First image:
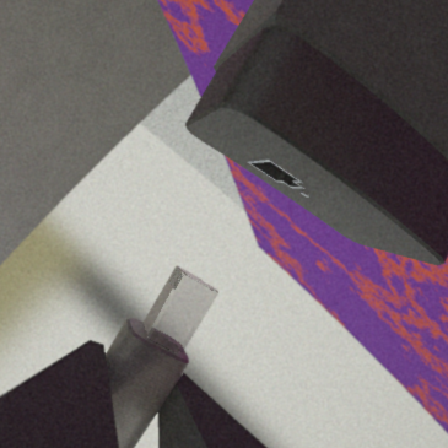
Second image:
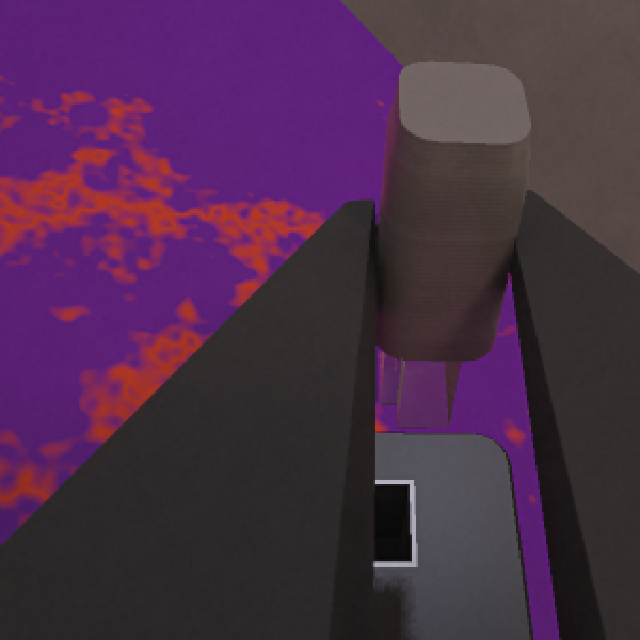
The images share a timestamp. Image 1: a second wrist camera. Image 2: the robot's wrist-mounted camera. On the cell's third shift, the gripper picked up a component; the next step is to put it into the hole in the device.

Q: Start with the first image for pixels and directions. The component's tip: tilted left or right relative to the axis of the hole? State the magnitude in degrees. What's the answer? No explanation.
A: 0°

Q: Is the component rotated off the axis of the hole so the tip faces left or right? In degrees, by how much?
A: 0°

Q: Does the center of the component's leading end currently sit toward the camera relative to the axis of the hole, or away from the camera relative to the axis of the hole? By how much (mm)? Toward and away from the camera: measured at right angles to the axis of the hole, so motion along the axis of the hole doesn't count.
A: Away, 1.6 mm

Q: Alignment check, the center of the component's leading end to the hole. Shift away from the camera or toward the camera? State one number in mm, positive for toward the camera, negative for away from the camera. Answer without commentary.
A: 1.6
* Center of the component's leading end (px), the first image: [194, 277]
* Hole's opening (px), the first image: [273, 171]
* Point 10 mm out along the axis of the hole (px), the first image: [250, 213]
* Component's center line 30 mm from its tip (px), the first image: [123, 394]
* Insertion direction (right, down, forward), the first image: [0.50, -0.86, -0.11]
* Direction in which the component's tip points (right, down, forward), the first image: [0.50, -0.86, -0.11]
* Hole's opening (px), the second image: [386, 522]
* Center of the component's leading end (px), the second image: [421, 390]
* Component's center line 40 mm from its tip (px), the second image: [455, 155]
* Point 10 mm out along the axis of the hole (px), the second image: [391, 482]
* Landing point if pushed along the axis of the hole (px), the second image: [404, 506]
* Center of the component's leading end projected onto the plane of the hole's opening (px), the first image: [259, 165]
